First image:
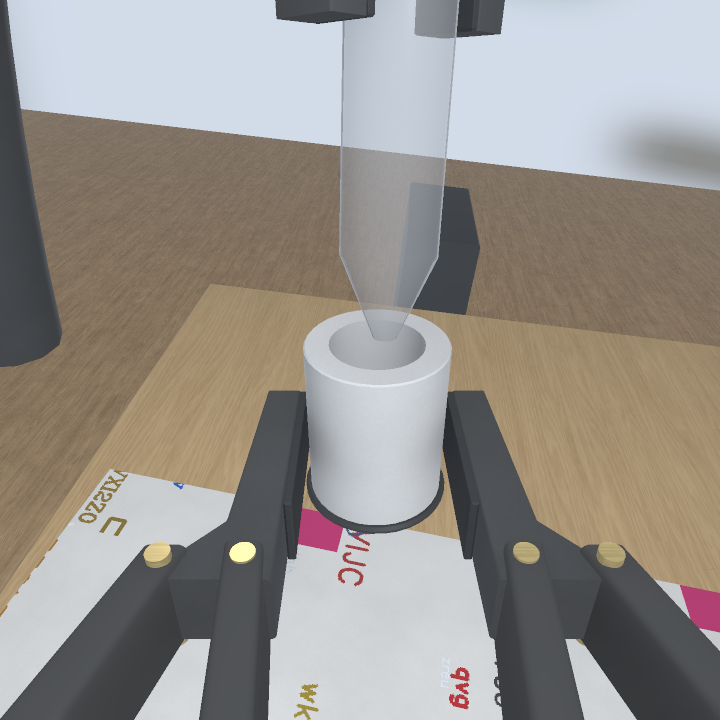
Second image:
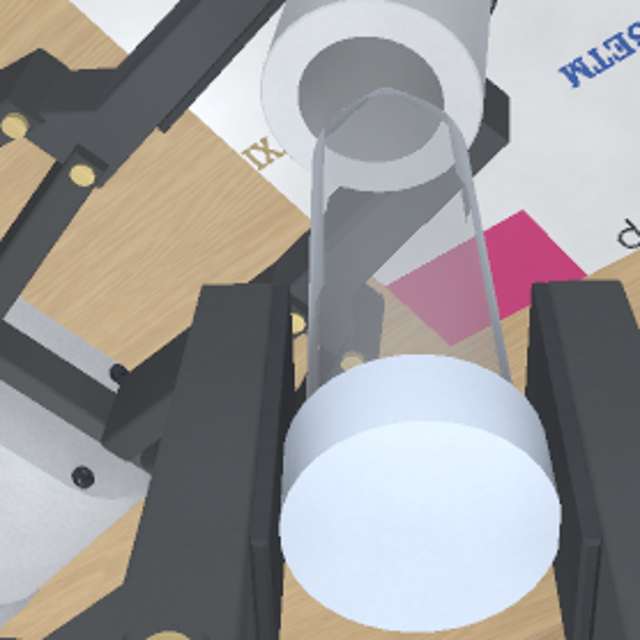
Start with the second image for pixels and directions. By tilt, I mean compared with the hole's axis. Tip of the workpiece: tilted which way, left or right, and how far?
7° to the left
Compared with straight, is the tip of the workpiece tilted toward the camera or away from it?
The tip is tilted 7° away from the camera.
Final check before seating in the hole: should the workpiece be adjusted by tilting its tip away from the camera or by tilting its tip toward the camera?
It should be adjusted by tilting its tip 7° toward the camera.
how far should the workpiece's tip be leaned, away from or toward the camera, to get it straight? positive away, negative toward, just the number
-7°
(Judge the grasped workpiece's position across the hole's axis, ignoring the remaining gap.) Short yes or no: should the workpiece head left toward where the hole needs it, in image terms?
Yes
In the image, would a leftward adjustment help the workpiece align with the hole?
Yes
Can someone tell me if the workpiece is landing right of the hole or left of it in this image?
It's landing right of it.
